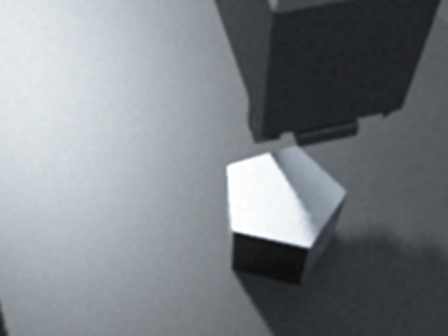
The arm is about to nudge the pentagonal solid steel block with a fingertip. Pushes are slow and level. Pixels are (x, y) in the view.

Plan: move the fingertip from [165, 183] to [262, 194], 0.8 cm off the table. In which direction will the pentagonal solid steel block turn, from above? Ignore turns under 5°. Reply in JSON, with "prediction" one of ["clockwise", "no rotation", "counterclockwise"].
{"prediction": "clockwise"}

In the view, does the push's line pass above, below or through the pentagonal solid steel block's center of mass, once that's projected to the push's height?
Above it

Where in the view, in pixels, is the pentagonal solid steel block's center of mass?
[279, 217]

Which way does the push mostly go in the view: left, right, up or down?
right
